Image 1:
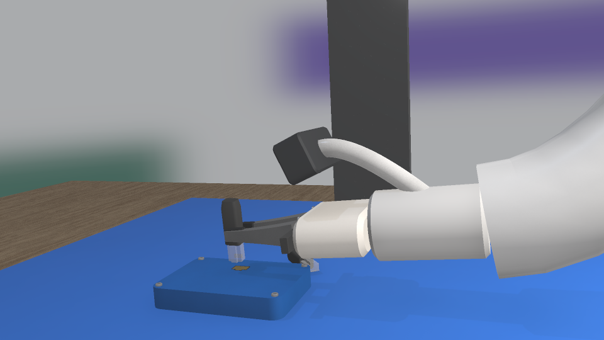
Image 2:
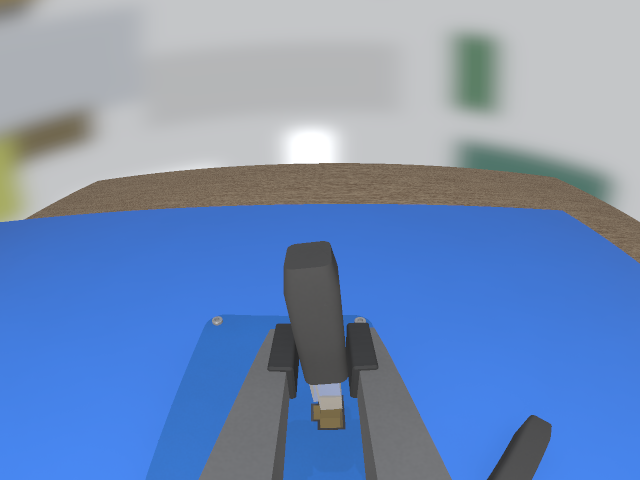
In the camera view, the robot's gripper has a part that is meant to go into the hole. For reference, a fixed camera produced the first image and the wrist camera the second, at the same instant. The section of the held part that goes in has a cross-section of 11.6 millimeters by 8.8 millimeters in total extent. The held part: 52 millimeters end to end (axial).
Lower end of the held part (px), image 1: [237, 260]
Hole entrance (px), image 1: [240, 267]
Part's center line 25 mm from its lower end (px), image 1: [233, 231]
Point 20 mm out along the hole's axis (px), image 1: [239, 244]
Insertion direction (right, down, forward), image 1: [0.05, 0.99, 0.15]
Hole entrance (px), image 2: [331, 412]
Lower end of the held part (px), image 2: [331, 394]
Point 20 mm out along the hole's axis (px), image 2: [331, 376]
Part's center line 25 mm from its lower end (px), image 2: [322, 342]
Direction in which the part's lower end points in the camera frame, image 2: [0.12, 0.89, 0.44]
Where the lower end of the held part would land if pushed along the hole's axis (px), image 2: [330, 404]
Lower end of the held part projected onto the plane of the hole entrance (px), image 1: [237, 267]

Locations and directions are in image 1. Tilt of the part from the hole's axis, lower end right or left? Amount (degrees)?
3° right

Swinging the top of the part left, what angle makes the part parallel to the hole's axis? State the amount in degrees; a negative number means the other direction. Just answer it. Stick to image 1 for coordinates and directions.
-3

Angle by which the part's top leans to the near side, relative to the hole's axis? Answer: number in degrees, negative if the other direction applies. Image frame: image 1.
5

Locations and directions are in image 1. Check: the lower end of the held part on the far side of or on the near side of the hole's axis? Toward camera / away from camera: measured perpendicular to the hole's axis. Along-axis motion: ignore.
Far side

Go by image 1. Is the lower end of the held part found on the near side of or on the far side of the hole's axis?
Far side

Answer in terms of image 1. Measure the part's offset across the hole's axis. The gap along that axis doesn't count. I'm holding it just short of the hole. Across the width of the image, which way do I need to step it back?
To the right.

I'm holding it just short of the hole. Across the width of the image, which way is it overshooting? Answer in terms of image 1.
To the left.

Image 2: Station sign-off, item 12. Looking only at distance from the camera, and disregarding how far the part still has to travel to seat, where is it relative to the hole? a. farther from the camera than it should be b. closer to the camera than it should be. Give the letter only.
a

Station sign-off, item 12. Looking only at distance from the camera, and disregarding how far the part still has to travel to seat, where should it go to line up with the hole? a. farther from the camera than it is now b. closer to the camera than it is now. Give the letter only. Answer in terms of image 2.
b
